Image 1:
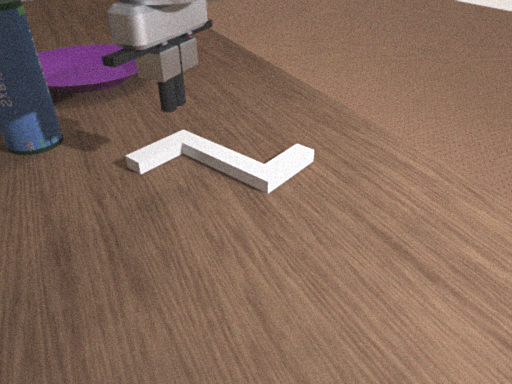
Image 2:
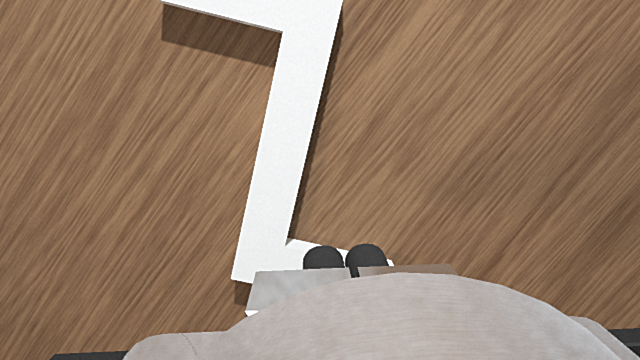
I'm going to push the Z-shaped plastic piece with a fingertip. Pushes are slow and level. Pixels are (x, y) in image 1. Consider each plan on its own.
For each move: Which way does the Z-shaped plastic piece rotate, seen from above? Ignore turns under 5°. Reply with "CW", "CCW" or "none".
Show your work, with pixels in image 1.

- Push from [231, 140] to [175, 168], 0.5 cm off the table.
Center of mass: [221, 158]
Looking along the push, its line passes 2.0 cm right of the center of mass.
Pushing on the right turns it counterclockwise.
Answer: CCW

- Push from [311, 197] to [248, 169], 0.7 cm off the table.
Center of mass: [221, 158]
The line of the push goes through the center of mass.
That leaves almost no lever to turn it.
Answer: none

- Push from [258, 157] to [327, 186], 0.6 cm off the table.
Center of mass: [221, 158]
Looking along the push, its line passes 2.4 cm left of the center of mass.
Pushing on the left turns it clockwise.
Answer: CW
